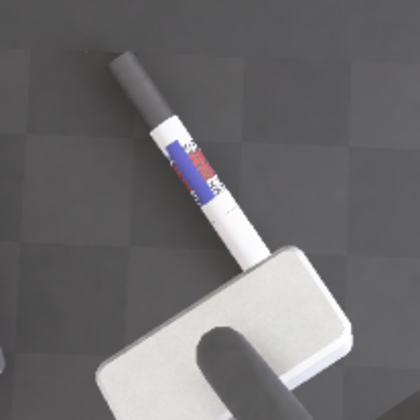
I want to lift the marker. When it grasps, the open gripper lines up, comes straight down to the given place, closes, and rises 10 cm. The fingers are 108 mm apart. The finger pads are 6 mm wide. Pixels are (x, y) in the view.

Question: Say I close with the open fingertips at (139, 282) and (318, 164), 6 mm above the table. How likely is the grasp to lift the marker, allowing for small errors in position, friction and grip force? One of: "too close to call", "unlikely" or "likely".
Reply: likely
